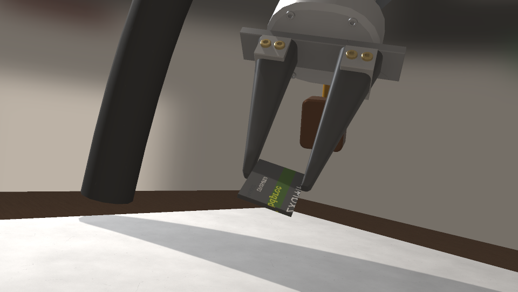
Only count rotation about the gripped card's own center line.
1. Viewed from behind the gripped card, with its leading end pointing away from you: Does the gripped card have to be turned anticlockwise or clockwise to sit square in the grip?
Clockwise
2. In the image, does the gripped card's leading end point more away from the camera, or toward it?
Toward
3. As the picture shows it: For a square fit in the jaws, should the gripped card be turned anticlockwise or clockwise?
Anticlockwise
